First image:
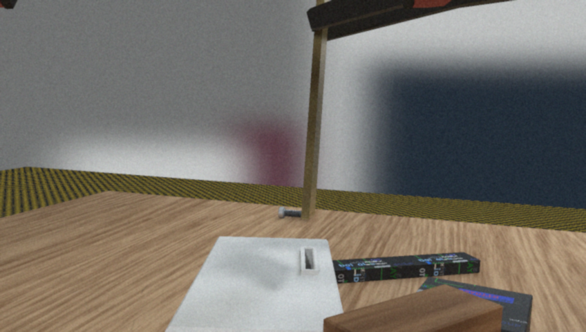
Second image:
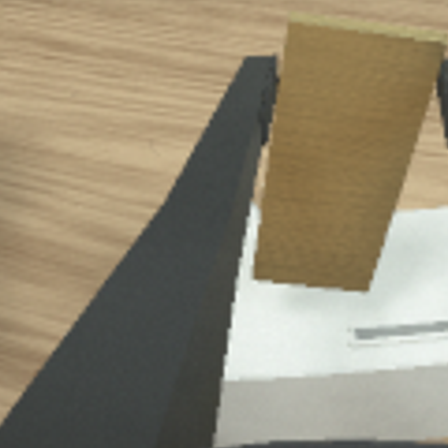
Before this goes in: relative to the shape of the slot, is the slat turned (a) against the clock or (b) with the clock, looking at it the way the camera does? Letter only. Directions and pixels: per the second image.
b

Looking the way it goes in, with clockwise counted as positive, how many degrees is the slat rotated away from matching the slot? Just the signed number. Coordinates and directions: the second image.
+6

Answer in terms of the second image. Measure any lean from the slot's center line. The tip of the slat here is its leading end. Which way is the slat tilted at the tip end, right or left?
Left

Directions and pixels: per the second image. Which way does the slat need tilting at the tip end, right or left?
Right

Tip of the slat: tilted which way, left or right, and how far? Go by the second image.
9° to the left

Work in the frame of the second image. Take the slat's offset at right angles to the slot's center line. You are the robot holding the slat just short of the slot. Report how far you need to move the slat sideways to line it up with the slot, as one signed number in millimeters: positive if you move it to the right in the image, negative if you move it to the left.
+28.2 mm

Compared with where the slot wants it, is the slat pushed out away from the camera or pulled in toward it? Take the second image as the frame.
Pulled in

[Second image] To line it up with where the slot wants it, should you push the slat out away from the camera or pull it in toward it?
Push out

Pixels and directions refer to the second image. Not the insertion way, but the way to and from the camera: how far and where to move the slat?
1.8 mm farther from the camera
